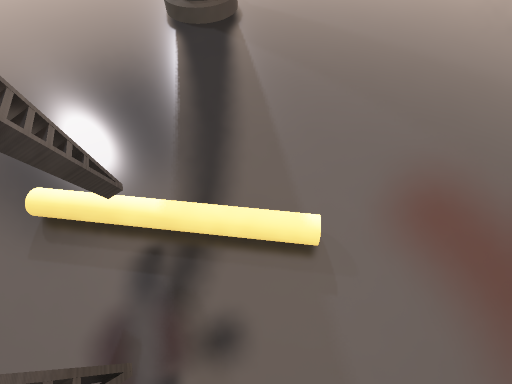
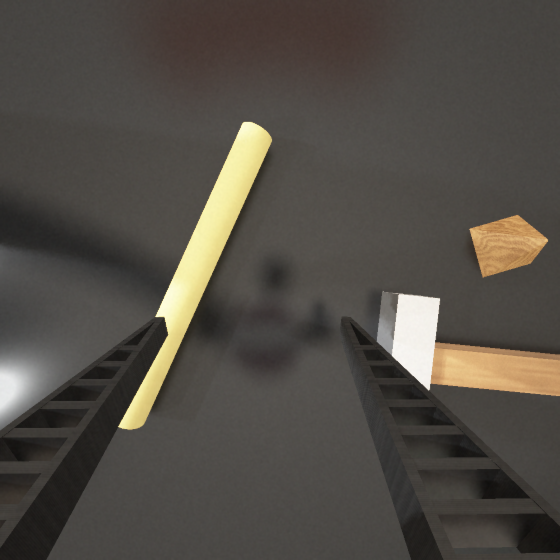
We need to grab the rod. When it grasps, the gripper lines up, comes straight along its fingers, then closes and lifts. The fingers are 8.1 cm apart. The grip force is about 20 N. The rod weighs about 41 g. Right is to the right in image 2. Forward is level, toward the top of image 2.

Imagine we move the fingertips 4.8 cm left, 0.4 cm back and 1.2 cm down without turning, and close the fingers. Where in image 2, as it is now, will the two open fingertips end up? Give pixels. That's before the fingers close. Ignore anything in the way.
(81, 329) and (241, 329)

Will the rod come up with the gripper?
No.
